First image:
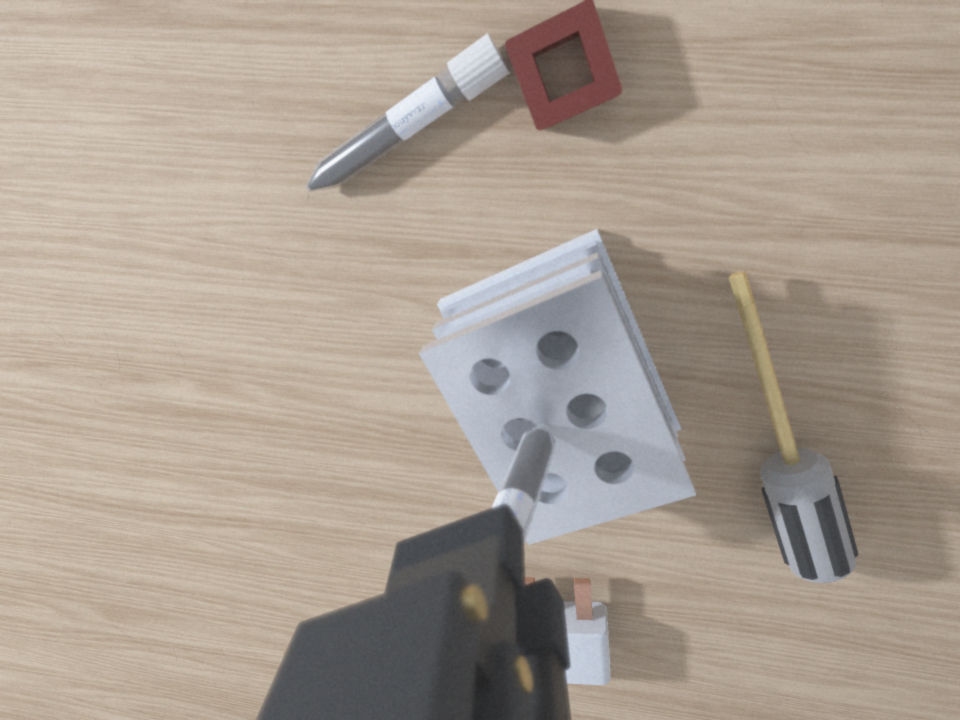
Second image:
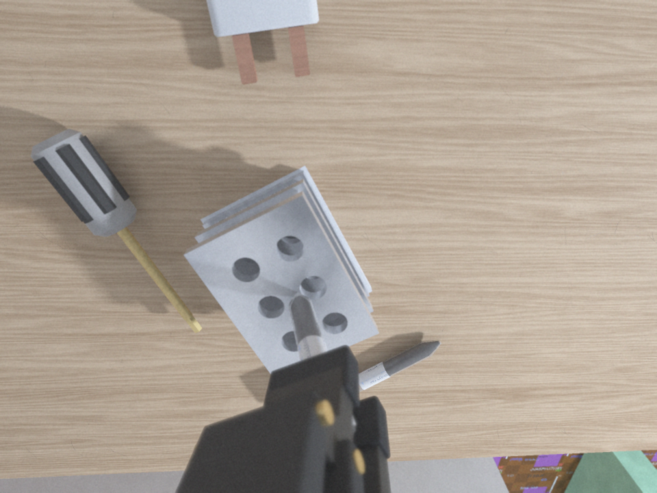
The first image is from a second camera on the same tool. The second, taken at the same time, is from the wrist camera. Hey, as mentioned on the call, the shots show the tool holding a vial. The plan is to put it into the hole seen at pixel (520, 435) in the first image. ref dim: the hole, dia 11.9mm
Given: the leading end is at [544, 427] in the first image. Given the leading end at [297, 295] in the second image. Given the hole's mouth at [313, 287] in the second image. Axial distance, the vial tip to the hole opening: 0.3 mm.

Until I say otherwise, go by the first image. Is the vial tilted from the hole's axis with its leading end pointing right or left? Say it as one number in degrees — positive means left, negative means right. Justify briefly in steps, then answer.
Leading end at [544, 427]
30 mm back along its center line: [521, 487]
If it were straight, that would be at [540, 489]
The difference has a component of 18.9 px left
At about 3.95 px/mm, that's 18.9 / 3.95 = 4.8 mm
Its tail end leans asin(4.8 / 30) = 9° that way, so its leading end points right
Answer: -9

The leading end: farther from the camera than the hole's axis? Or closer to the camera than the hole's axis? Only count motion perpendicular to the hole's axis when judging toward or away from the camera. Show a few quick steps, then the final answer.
The first image: leading end at [544, 427], hole at [520, 435]
The second image: leading end at [297, 295], hole at [313, 287]
Let g be the gap along the axis, d the offset away from the first image's camera, and s the offset to the right in the first image
s ≈ 6.9 mm
In the first image it looks -3.1 mm out along the axis: 0.53 g + 0.85 d - 0.03 s = -3.1
In the second image it looks 3.1 mm out along the axis: 0.5 g - 0.86 d - 0.04 s = 3.1
Solving: g = 0.4 mm, d = -3.7 mm
Answer: closer

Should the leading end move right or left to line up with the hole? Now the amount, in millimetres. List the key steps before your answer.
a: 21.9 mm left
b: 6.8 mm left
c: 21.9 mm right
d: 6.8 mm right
Leading end at [544, 427], hole at [520, 435]
Gap along the axis ≈ 0.3 mm
Pushed straight in, it lands at [544, 426]
Its miss has a component of 22.9 px right
Scale that way ≈ 3.35 px/mm
Offset = 22.9 / 3.35 = 6.8 mm
Answer: b
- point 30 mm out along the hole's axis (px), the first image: [512, 497]
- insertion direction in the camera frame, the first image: [0.13, -0.42, 0.90]
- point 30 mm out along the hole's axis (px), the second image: [314, 328]
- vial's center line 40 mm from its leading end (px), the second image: [312, 351]
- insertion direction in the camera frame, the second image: [-0.04, -0.41, 0.91]
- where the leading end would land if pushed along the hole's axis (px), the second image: [297, 294]

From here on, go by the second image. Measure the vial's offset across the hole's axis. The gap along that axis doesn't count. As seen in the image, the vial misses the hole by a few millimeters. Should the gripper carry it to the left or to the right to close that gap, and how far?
To the right, 6.9 mm

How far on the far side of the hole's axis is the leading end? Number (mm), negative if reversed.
3.6

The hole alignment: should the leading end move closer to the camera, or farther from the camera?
closer

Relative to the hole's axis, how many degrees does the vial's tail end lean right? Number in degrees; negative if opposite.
9

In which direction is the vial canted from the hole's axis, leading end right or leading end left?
left
